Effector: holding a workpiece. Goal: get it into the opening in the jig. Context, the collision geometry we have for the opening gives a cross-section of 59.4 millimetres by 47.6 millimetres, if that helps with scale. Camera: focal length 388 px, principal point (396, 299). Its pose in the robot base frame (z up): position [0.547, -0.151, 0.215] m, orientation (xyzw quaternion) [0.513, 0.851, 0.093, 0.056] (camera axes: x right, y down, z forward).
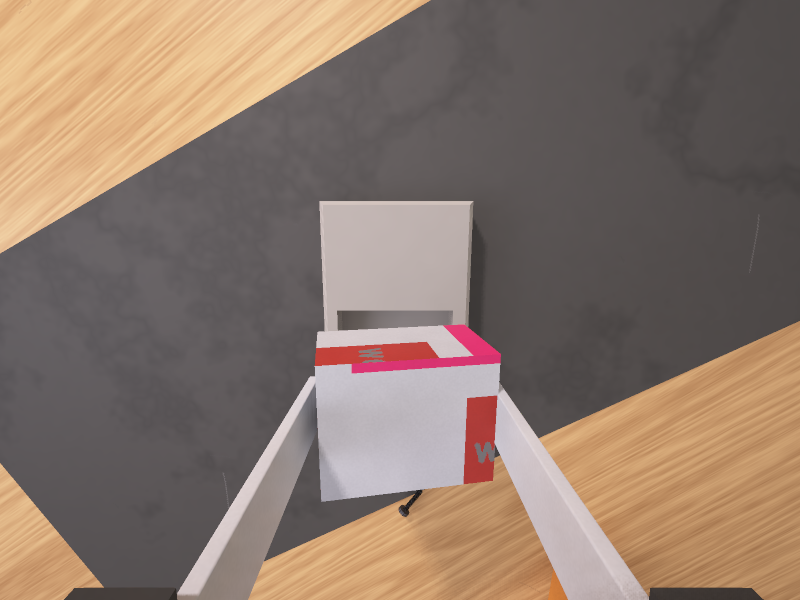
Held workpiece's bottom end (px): (393, 382)
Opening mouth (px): (395, 354)
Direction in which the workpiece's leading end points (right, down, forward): [-0.17, -0.22, 0.96]
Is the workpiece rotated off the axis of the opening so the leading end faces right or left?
Left
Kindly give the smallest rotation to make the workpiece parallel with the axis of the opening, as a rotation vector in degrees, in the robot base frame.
[9, 4, 0]
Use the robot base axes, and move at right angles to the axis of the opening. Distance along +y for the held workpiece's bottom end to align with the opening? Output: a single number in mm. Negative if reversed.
3.3
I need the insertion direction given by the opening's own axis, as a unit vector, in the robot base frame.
[0.00, 0.00, -1.00]
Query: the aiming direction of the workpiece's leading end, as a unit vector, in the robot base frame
[0.08, -0.15, -0.99]
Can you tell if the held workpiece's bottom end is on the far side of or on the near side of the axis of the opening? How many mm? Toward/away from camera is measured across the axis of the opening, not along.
Near side, 6.1 mm
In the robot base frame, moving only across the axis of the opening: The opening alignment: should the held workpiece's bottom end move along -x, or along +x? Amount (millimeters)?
+x, 5.1 mm
